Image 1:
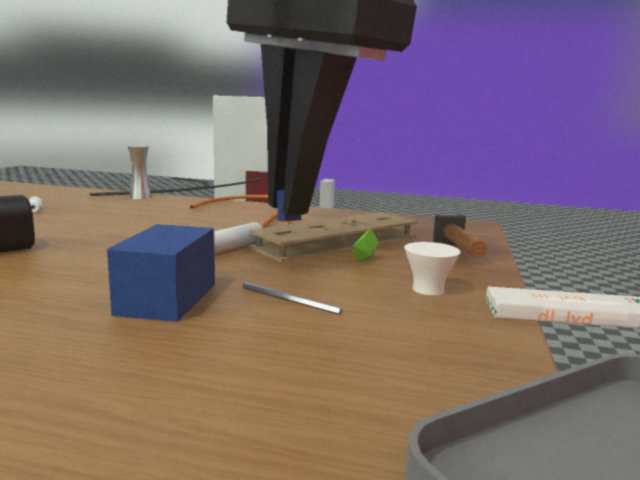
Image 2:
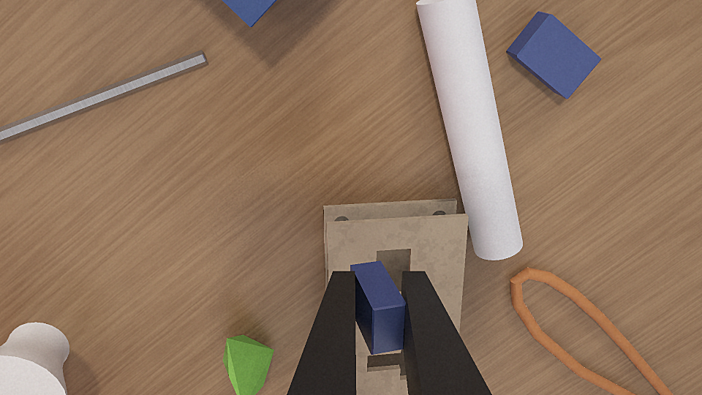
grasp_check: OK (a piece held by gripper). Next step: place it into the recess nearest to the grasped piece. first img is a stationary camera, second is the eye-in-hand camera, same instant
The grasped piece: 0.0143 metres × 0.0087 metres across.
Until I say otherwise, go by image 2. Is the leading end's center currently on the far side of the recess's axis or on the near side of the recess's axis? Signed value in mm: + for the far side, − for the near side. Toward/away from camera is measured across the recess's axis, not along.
-7.2
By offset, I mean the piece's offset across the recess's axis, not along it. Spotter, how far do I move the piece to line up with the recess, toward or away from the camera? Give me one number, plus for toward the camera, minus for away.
-7.2 mm
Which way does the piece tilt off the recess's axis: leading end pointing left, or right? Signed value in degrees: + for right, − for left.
-7
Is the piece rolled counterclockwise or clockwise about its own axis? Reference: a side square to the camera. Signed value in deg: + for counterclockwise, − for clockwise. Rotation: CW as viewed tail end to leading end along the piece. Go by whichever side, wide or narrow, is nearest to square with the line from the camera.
-24
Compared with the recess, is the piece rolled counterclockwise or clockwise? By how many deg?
0 degrees
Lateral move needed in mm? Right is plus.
8.9 mm
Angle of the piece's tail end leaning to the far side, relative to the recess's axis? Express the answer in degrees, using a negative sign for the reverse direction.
5
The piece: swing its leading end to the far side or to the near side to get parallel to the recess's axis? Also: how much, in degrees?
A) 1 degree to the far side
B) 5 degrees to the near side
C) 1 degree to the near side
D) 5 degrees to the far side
D
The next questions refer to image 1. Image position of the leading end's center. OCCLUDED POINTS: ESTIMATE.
[289, 220]
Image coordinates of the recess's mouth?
[286, 233]
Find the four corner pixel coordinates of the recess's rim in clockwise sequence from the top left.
[272, 233], [290, 230], [299, 233], [280, 236]
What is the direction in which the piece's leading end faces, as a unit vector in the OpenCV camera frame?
[0.02, 0.99, 0.12]
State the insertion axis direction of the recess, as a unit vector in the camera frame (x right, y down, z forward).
[-0.04, 0.97, 0.25]
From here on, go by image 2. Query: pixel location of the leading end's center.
[364, 283]
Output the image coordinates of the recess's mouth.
[393, 273]
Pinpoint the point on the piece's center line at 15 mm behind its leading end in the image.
[381, 315]
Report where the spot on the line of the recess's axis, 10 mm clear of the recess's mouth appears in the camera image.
[399, 290]
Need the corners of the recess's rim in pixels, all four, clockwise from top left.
[376, 250], [411, 248], [409, 294], [375, 297]
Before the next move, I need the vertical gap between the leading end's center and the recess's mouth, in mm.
11.9
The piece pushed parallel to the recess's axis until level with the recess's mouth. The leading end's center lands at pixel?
[358, 262]
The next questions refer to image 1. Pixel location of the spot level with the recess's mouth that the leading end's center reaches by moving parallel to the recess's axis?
[289, 237]
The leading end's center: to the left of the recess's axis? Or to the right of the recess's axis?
Right
